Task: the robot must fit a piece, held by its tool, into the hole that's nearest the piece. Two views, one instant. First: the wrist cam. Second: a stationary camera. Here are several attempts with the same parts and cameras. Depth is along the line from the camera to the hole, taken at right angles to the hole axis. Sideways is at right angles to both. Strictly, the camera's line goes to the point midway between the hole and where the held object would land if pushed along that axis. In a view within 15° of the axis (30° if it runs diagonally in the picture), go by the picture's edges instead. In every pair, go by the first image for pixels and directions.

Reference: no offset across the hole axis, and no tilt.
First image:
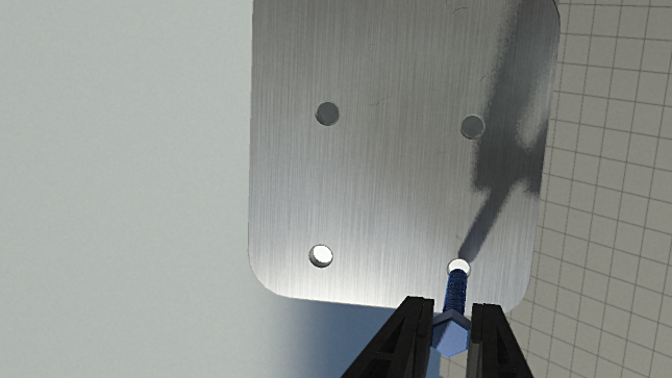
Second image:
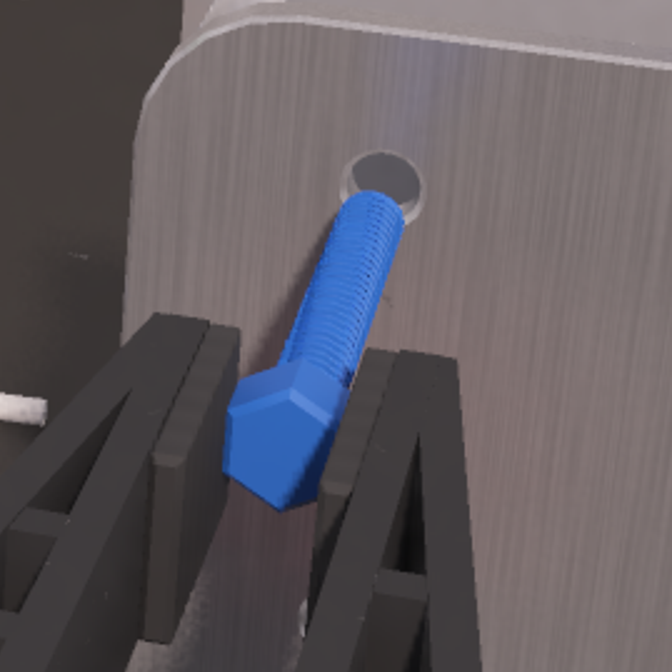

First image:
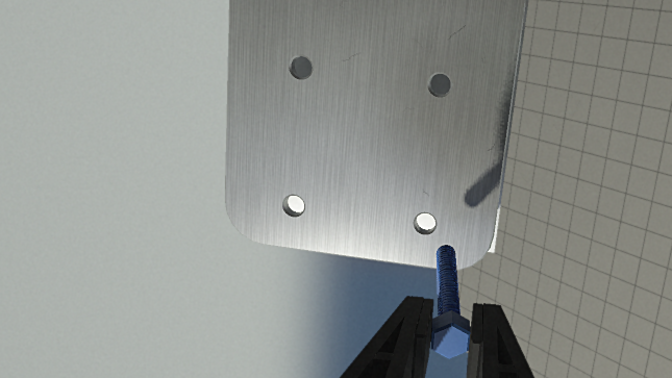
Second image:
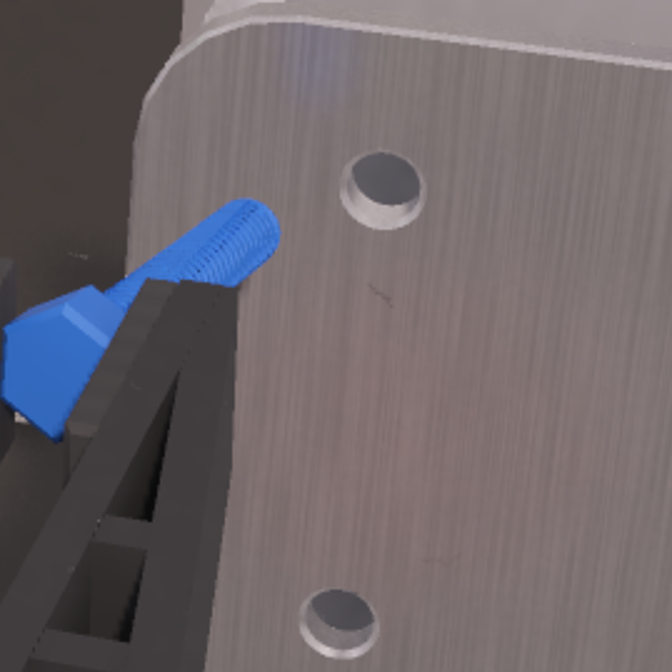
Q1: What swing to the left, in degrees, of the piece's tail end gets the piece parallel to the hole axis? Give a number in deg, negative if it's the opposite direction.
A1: +10
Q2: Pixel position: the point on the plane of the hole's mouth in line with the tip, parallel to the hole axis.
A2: (451, 234)

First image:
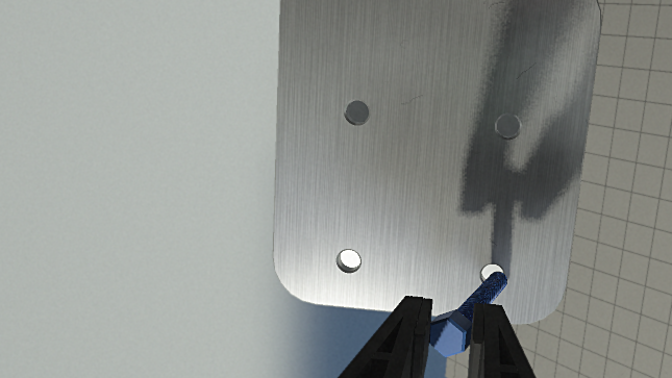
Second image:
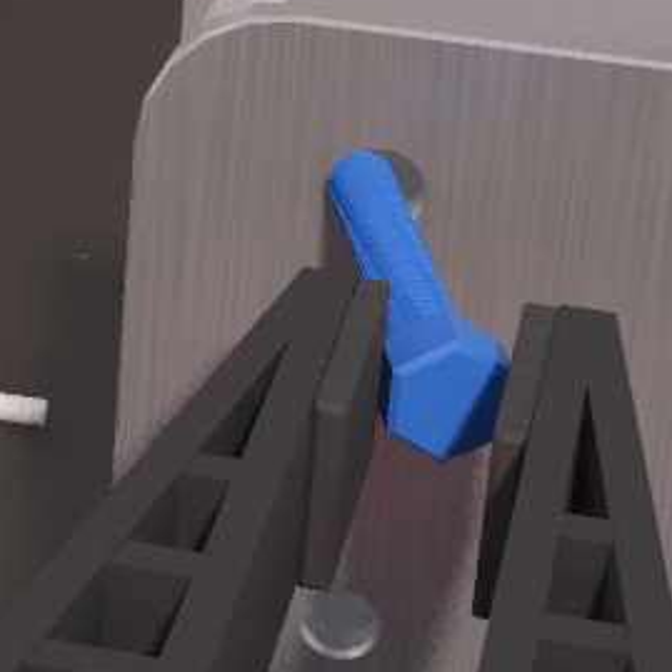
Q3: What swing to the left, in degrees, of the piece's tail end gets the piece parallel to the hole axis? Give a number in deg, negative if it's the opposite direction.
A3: -17
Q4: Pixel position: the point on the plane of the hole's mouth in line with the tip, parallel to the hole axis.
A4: (498, 278)

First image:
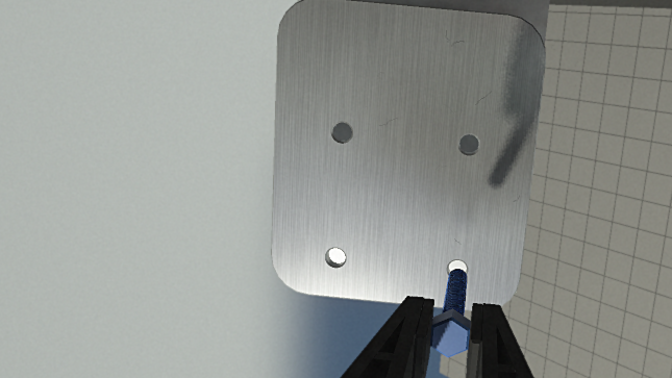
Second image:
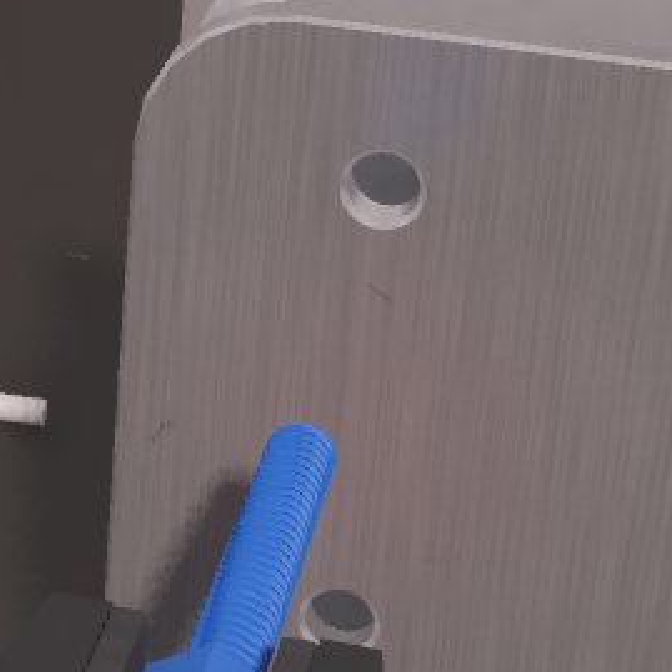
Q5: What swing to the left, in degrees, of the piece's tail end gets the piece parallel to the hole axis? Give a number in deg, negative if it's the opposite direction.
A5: 0
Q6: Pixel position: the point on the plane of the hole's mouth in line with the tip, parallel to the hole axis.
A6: (462, 245)
